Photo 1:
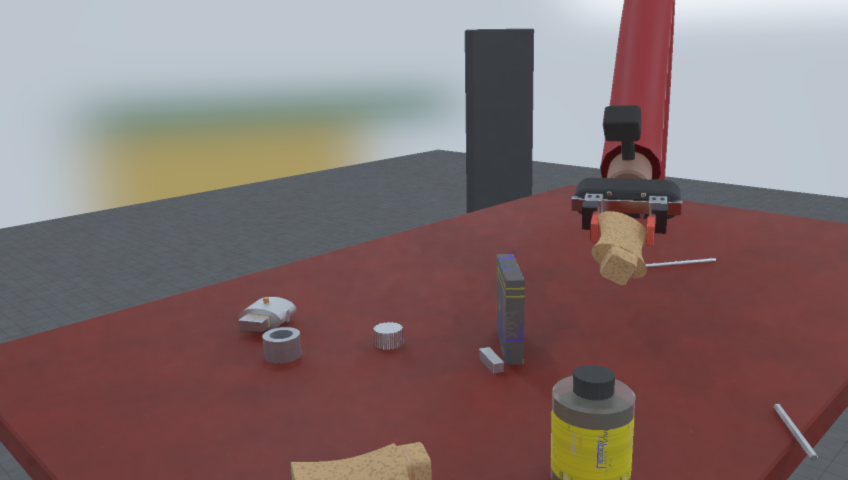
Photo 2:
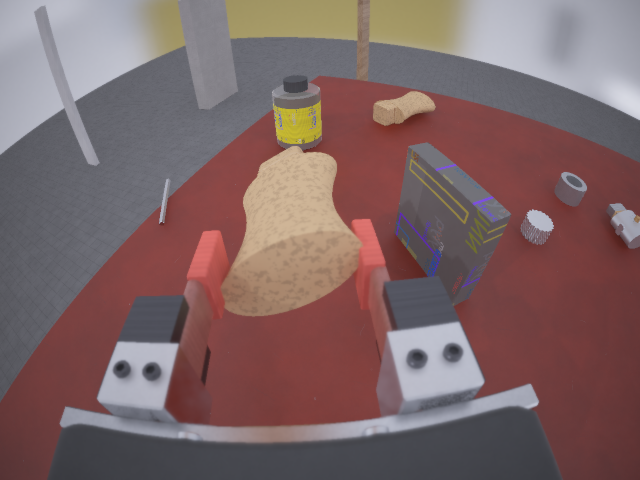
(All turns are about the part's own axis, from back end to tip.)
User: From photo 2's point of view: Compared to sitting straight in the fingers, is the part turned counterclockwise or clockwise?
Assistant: counterclockwise

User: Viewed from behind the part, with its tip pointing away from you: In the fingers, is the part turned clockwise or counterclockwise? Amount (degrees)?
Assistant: counterclockwise, 26°
